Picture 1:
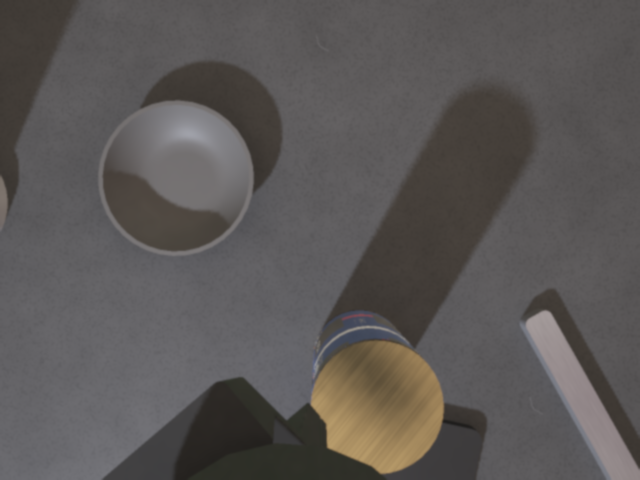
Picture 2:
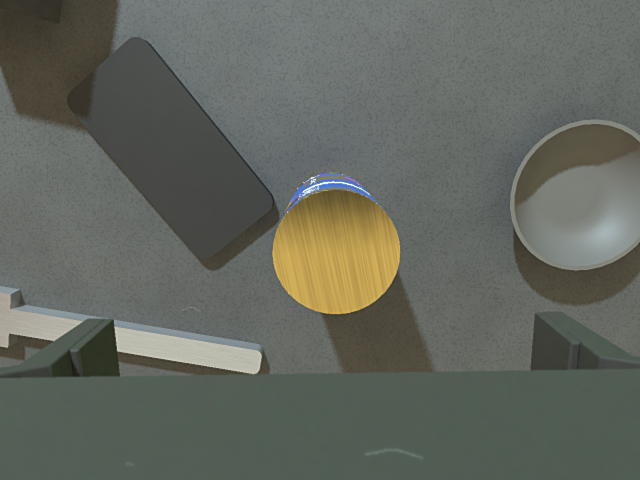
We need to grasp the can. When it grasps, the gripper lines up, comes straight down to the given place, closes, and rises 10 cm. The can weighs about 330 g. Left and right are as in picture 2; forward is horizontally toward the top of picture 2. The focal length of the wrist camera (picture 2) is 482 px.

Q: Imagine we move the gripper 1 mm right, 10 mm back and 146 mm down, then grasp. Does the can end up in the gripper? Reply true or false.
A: true

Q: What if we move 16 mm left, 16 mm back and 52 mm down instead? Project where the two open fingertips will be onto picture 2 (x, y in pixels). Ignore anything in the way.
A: (137, 333) and (422, 329)

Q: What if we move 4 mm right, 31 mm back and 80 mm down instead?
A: (210, 340) and (454, 336)

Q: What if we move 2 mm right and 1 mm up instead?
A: (124, 356) and (540, 350)

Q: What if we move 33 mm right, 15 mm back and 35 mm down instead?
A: (266, 349) and (583, 344)

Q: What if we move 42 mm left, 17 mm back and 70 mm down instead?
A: (90, 315) and (348, 312)

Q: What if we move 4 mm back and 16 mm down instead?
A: (142, 344) and (506, 338)

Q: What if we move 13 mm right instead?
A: (170, 354) and (583, 348)
